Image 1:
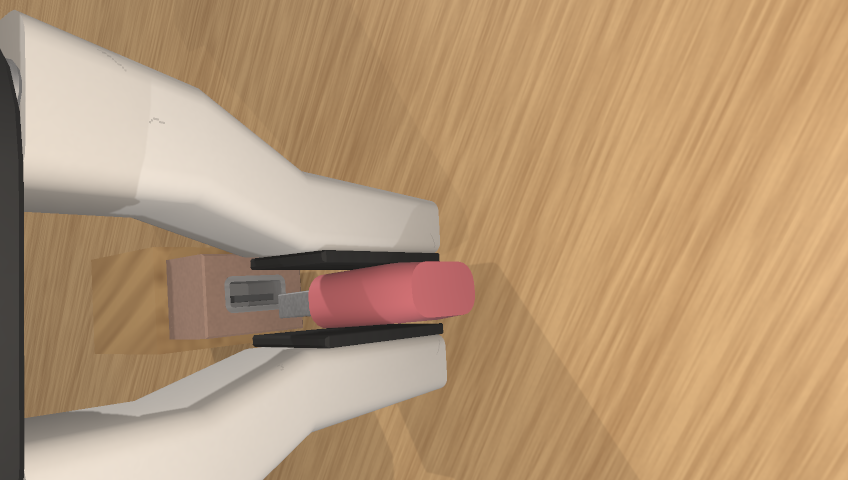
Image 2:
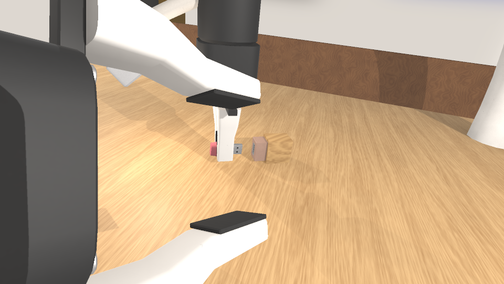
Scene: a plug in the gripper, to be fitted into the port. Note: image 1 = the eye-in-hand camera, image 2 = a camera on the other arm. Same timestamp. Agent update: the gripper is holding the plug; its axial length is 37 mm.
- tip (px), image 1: (303, 305)
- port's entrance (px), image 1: (256, 293)
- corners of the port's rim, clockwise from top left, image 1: (229, 281), (280, 279), (282, 303), (230, 307)
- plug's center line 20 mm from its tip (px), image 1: (373, 297)
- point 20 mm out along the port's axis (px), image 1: (319, 287)
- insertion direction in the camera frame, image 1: [-0.75, 0.10, 0.65]
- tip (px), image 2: (241, 148)
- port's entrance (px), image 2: (253, 148)
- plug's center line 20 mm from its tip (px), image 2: (224, 148)
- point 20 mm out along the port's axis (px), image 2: (236, 149)
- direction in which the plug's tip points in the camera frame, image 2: [0.95, 0.01, 0.32]
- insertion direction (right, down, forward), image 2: [0.96, -0.02, 0.28]
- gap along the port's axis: 14 mm
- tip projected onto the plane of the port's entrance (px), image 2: (252, 148)
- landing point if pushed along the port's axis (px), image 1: (261, 307)

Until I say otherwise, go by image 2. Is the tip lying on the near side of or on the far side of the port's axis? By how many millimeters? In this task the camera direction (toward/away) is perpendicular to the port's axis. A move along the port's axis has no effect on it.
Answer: 3 mm to the far side

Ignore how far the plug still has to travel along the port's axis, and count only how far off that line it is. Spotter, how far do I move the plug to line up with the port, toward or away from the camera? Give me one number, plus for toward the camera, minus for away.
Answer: +3 mm

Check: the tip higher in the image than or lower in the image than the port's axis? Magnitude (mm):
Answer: 1 mm higher

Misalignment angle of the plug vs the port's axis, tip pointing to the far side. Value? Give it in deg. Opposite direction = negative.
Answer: 3

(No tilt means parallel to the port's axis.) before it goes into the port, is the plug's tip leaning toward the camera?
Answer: no

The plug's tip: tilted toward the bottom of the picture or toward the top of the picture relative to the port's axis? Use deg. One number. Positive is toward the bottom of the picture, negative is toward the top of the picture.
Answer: 1

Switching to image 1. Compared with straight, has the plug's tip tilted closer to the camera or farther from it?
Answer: Farther from the camera.

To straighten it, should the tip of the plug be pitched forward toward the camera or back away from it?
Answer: The tip should be pitched forward toward the camera.

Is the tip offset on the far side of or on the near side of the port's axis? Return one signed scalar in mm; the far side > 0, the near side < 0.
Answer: 1

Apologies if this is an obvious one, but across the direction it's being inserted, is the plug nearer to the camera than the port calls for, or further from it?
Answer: further
